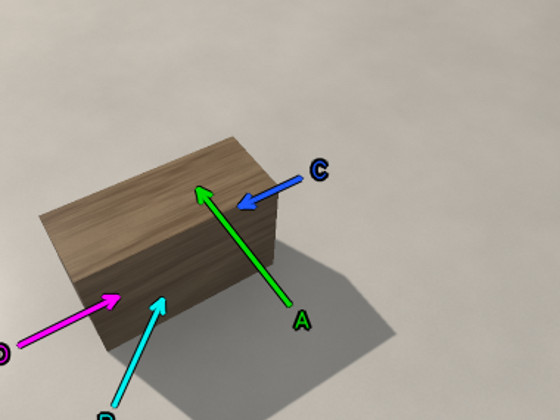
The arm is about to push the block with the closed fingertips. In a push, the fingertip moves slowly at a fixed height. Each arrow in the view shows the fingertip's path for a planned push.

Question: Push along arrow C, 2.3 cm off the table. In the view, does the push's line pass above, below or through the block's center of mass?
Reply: Through it

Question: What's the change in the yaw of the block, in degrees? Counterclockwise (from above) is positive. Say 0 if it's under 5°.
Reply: 0
